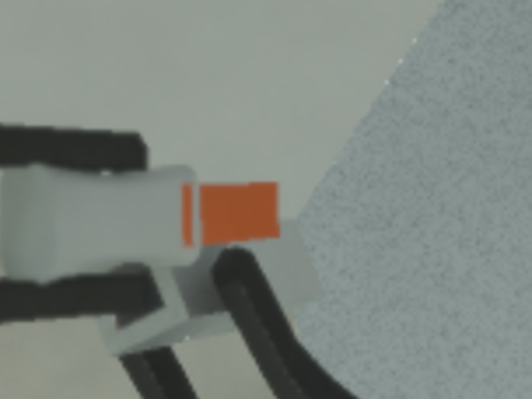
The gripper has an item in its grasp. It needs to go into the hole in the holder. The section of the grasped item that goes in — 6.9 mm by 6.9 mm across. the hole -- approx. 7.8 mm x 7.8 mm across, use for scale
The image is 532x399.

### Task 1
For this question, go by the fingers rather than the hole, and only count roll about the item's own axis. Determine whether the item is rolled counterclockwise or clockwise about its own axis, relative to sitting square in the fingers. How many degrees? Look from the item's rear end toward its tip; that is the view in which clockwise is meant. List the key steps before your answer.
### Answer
Across its tip, its midline runs from [255, 182] to [257, 237]
Square in the fingers, that would run from [255, 182] to [257, 237]
So it's rolled about 0°
=> 0°
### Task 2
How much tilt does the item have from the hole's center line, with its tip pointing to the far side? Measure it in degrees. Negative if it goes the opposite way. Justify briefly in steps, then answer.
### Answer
If it were straight, the item would be seen about 27° from end-on
It's seen about 33° from end-on
Its rear end leans 33 - 27 = 6° to the far side, so its tip points to the near side
=> -6
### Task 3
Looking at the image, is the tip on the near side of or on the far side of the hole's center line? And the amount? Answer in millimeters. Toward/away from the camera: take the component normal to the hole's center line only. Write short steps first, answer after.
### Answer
Tip at [256, 210], hole at [130, 291]
Gap along the axis ≈ 3.3 mm
Pushed straight in, it lands at [268, 209]
Its miss has a component of 143.7 px to the near side
Scale that way ≈ 6.65 px/mm
Offset = 143.7 / 6.65 = 21.6 mm
=> 21.6 mm to the near side
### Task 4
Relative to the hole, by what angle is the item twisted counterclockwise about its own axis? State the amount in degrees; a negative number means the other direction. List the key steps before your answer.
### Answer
Across its tip, its midline runs from [255, 182] to [257, 237]
Matched to the hole, that would run from [246, 185] to [266, 235]
So it's rolled about 24° clockwise
=> -24
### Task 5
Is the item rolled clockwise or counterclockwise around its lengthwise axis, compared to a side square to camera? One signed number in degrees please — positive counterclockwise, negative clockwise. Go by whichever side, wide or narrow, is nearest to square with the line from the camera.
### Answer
-2
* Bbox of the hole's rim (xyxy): [97, 252, 163, 329]
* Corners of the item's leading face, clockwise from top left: [233, 183], [279, 182], [280, 237], [234, 237]
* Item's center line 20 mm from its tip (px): [157, 216]
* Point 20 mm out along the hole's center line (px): [37, 302]
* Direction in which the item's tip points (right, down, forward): [0.47, -0.05, 0.88]
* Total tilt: 6°
